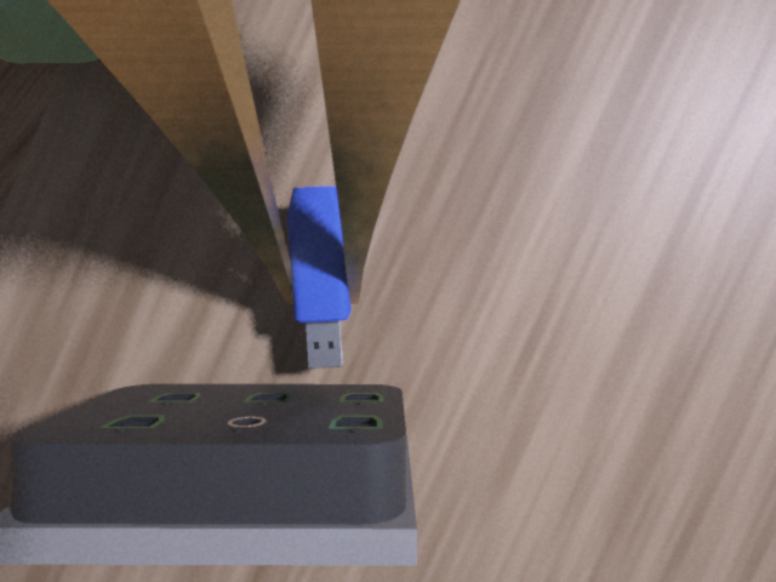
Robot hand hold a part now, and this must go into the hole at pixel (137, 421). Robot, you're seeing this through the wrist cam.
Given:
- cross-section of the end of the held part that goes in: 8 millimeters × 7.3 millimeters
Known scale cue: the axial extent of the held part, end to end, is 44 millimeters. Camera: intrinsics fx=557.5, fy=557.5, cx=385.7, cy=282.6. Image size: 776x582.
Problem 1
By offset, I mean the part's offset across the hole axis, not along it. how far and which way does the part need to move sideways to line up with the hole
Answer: 41.2 mm left

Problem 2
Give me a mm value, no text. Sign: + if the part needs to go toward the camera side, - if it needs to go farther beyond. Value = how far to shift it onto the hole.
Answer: 17.1

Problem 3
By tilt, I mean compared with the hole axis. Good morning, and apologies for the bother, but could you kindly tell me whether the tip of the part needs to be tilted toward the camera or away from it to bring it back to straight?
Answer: Toward

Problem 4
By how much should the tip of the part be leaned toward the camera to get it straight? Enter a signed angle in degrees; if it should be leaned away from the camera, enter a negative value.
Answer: 5°

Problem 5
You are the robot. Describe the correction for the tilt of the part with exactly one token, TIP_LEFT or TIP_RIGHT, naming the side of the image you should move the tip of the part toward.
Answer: TIP_LEFT

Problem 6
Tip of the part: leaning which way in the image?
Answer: Right

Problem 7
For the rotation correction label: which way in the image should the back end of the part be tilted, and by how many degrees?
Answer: Right, 4°
